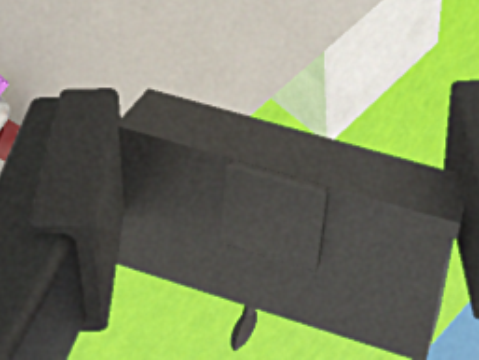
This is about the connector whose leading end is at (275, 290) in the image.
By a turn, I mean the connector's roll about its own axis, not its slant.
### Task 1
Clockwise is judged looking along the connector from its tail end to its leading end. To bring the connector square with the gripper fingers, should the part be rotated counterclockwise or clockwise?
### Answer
counterclockwise

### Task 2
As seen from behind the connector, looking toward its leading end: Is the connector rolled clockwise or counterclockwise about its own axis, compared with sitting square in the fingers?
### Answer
clockwise

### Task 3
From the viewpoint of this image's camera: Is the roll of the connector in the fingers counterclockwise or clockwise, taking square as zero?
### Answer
clockwise

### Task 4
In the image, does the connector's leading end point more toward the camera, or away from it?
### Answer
away
